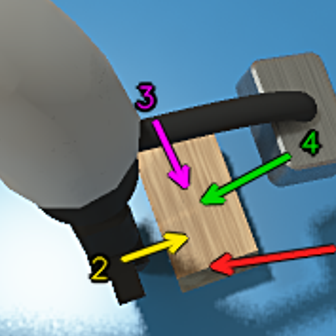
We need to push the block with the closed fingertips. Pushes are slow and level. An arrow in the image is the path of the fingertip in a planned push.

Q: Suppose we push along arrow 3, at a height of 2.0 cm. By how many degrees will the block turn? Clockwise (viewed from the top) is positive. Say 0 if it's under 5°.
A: 0
